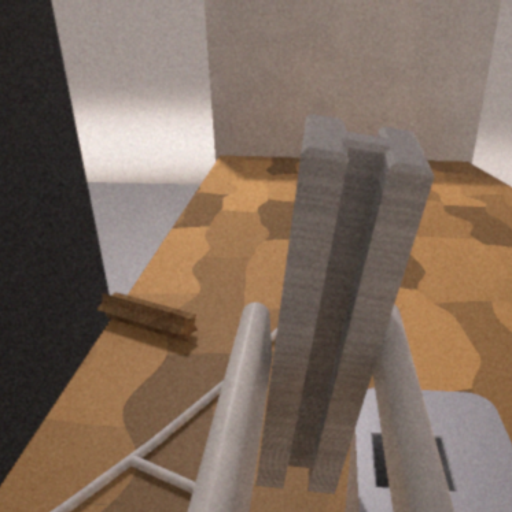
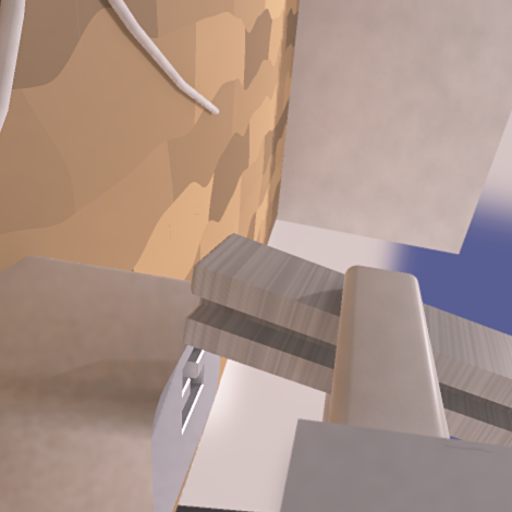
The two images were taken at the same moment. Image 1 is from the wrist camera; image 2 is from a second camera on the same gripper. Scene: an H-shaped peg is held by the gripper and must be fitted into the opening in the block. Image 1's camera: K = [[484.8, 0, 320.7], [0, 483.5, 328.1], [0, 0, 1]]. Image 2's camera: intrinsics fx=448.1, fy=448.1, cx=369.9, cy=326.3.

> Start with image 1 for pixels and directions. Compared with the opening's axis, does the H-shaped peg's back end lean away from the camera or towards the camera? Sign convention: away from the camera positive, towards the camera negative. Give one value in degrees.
-8
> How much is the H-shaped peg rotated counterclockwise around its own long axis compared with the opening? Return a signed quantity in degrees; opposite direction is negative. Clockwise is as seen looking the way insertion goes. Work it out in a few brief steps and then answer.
Across its tip, its midline runs from [263, 455] to [330, 462]
Matched to the opening, that would run from [263, 454] to [330, 463]
So it's rolled about 2° counterclockwise
=> 2
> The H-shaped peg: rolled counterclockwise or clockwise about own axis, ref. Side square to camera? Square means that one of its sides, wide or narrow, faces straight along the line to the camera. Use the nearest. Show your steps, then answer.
Across its tip, its midline runs from [263, 455] to [330, 462]
Square to the camera, that would run from [264, 452] to [330, 466]
So it's rolled about 7° counterclockwise
=> counterclockwise
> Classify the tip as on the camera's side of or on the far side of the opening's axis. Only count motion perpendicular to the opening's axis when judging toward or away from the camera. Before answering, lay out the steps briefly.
Image 1: tip at [297, 459], opening at [411, 459]
Image 2: tip at [205, 284], opening at [194, 378]
Let g be the gap along the axis, d the offset away from image 1's camera, and s the offset to the right in image 1
s ≈ -41.3 mm
In image 1 it looks -8.4 mm out along the axis: 0.73 g + 0.67 d + 0.1 s = -8.4
In image 2 it looks -1.8 mm out along the axis: 0.98 g + 0.16 d + 0.11 s = -1.8
Solving: g = 4.7 mm, d = -11.5 mm
=> camera's side
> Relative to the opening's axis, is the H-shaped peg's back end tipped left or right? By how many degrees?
right, 8°
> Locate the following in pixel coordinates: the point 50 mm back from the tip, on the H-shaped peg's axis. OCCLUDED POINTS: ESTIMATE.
[319, 355]
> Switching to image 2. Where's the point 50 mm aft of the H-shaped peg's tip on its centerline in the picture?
[360, 340]
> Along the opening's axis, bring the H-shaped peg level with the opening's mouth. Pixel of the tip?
[190, 282]
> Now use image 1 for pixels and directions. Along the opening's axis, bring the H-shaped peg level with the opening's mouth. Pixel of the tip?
[297, 468]
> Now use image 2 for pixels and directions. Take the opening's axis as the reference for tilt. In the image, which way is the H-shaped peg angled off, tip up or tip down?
Tip up
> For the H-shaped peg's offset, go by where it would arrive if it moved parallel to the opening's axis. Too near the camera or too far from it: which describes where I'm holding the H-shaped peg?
Too near the camera.
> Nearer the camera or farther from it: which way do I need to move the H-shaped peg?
Farther from it.
